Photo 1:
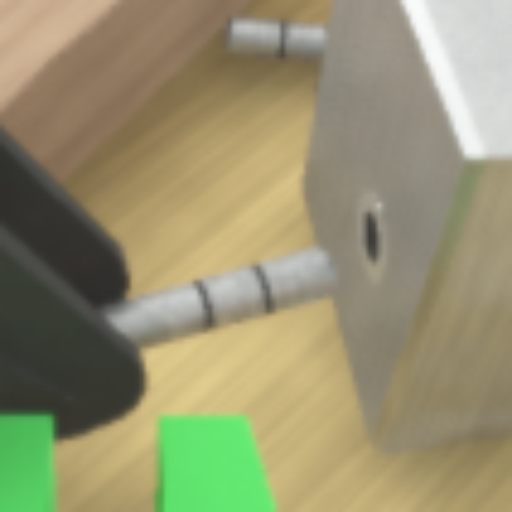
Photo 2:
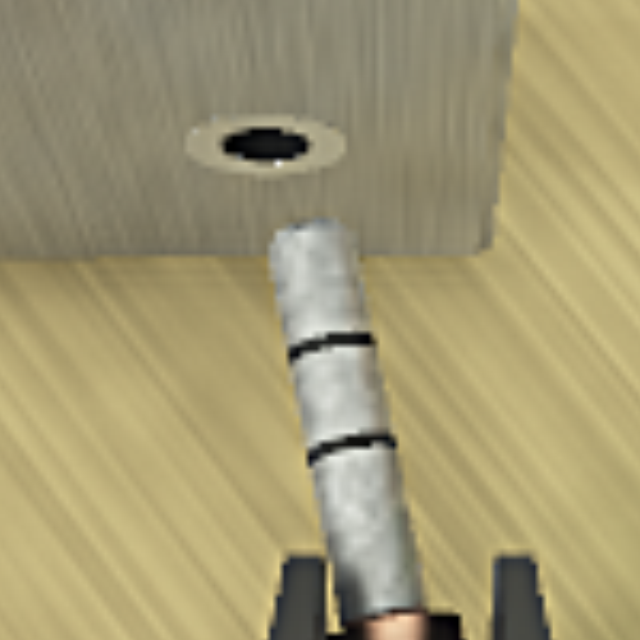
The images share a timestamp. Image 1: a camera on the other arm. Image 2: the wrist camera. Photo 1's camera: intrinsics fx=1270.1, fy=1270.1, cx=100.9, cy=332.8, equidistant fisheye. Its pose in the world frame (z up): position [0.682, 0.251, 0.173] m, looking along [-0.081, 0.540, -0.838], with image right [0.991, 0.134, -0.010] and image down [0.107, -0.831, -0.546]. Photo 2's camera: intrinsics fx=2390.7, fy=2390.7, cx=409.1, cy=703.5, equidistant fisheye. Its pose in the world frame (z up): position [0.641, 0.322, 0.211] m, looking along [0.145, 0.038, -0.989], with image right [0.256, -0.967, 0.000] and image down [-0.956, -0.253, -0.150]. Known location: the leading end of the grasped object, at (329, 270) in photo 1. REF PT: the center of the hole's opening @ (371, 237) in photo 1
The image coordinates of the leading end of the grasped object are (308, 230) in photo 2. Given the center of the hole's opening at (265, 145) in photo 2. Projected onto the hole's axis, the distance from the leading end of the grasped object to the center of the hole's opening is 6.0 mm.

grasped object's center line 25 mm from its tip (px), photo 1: (137, 324)
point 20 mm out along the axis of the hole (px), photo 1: (214, 252)
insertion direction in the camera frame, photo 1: [0.99, -0.11, 0.06]
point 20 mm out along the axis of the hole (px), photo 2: (260, 410)
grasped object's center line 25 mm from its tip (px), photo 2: (373, 562)
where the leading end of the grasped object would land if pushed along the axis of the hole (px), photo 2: (309, 153)
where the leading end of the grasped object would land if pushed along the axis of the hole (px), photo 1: (375, 265)
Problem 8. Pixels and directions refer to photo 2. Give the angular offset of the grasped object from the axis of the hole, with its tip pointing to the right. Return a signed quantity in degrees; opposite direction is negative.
-11
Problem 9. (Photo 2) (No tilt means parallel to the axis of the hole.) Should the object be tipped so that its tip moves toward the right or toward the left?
Its tip should move toward the right.
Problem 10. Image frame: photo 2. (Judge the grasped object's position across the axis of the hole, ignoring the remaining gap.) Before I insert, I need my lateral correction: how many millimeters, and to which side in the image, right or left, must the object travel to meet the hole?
3 mm, left
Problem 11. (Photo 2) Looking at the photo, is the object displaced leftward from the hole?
No
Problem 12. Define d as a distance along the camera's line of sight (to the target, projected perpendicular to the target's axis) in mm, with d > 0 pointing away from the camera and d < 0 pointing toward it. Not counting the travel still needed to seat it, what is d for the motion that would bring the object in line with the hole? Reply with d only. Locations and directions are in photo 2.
-2
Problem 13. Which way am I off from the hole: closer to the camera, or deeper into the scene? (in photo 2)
Deeper into the scene.
